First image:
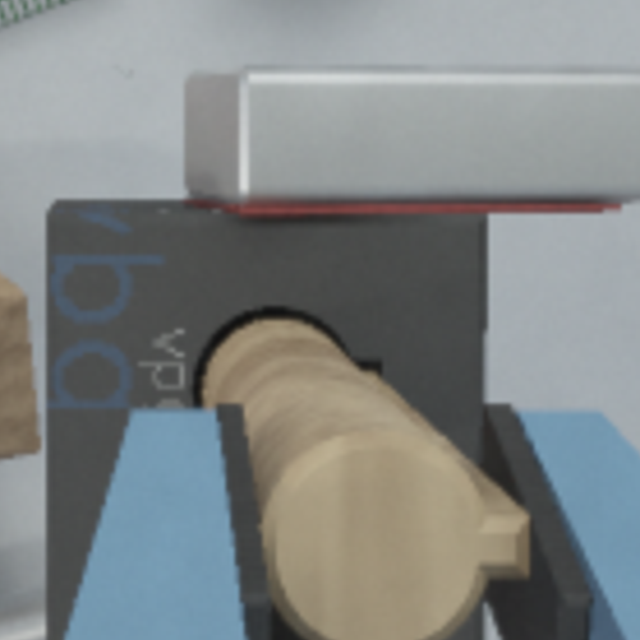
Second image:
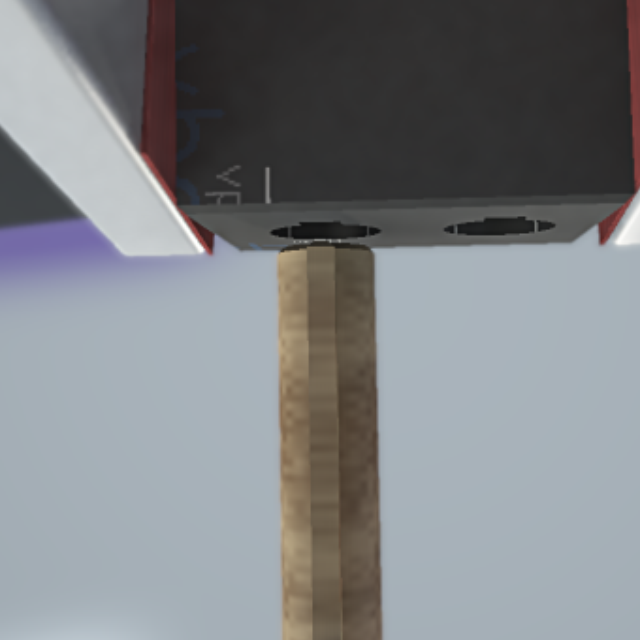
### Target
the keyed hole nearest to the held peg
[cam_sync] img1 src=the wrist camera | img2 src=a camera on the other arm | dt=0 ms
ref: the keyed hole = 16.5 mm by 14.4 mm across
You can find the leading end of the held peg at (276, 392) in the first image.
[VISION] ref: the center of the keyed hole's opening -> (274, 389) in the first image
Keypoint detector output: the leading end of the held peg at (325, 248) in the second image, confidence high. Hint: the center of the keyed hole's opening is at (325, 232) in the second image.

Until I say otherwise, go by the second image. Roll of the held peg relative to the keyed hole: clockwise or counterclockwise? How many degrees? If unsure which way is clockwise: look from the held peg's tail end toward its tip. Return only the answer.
0 degrees
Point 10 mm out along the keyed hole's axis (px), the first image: (284, 404)
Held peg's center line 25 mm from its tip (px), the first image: (303, 434)
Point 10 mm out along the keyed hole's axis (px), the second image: (326, 309)
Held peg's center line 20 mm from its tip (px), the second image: (328, 403)
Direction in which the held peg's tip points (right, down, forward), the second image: [-0.02, -1.00, 0.08]
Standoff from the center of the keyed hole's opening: 2.1 mm
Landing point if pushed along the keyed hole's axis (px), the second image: (325, 232)
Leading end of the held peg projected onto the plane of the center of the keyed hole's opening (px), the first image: (274, 389)
